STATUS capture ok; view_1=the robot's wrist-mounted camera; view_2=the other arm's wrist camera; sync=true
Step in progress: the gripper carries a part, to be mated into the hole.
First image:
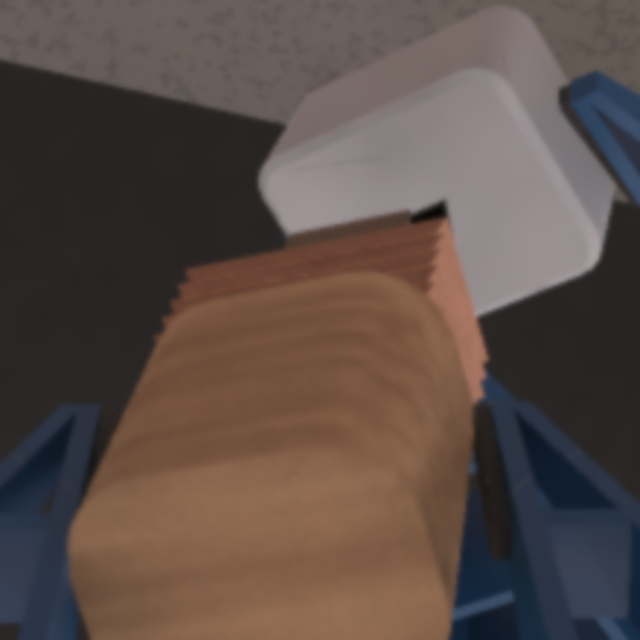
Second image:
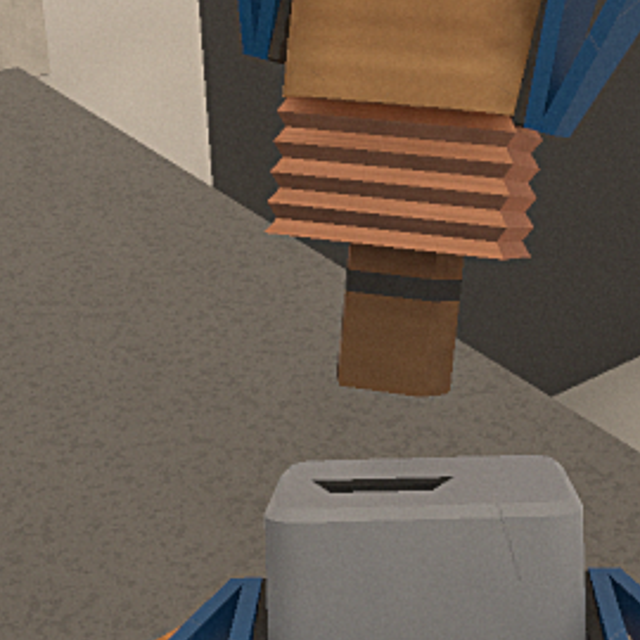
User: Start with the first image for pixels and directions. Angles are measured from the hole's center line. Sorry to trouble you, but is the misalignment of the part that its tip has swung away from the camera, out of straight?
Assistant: Yes
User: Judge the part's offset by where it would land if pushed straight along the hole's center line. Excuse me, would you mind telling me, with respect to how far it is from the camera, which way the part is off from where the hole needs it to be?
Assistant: Too near the camera
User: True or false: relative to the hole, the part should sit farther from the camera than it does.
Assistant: True
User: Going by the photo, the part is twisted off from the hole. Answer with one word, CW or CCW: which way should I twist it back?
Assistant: CCW
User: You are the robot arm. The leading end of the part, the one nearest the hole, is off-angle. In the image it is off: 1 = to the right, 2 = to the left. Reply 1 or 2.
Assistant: 2
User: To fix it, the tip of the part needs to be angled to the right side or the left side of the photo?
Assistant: It needs to be angled to the right side.
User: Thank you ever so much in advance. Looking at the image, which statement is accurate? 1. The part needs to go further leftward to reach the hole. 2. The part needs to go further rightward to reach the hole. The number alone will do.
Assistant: 2
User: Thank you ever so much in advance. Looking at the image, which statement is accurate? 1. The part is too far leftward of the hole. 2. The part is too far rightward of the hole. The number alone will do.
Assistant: 1
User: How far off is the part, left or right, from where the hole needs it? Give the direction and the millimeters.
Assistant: 5.0 mm left
